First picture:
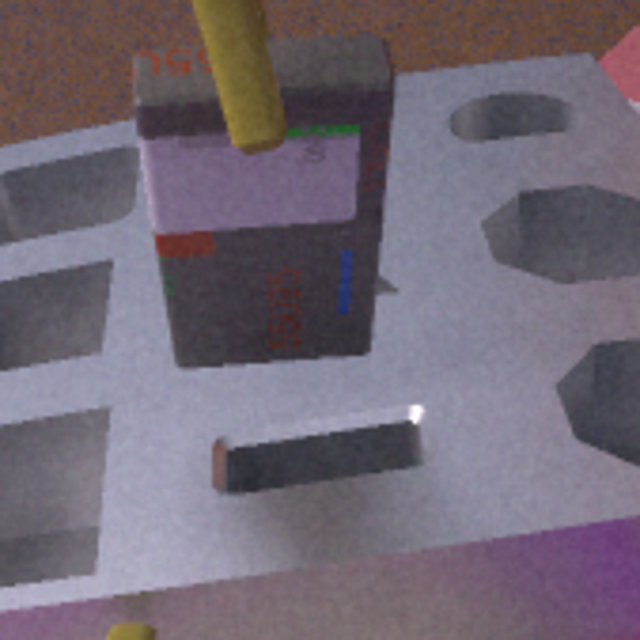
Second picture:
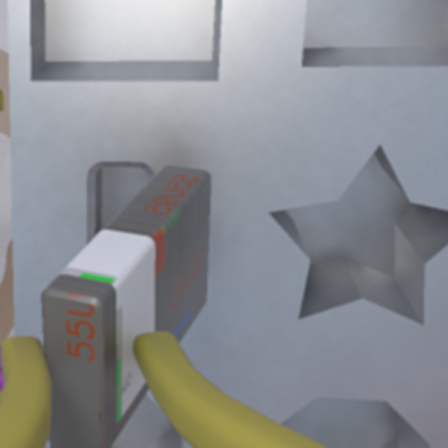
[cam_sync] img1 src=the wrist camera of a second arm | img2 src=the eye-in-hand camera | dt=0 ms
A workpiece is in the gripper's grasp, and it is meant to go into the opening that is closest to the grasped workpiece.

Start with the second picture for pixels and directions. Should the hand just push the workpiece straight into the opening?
No. Swing the workpiece's tail end 19° right and 7° towards the camera, pivoting on its tip. Shift the workpiece 15.3 mm left and 5.9 mm away from the camera. Then slide it straight in.
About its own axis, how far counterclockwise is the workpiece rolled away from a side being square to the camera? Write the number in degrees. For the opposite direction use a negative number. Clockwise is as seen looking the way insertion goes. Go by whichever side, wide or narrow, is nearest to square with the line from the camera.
32
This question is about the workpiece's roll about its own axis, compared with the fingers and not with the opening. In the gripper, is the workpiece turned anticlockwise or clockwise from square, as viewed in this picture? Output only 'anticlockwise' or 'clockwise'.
anticlockwise
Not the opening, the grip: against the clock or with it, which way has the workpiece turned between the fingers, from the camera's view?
against
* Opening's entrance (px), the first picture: [322, 448]
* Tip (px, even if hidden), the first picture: [271, 337]
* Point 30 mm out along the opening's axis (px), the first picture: [296, 306]
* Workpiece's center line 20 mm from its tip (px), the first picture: [269, 266]
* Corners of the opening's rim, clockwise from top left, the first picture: [222, 440], [417, 410], [428, 457], [223, 488]
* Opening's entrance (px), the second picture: [119, 238]
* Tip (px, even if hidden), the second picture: [185, 236]
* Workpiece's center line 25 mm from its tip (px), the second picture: [146, 284]
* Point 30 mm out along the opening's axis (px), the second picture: [113, 283]
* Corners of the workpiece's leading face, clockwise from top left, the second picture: [165, 167], [209, 172], [204, 302], [163, 294]
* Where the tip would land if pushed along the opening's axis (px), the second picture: [184, 217]
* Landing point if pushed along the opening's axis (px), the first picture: [283, 398]
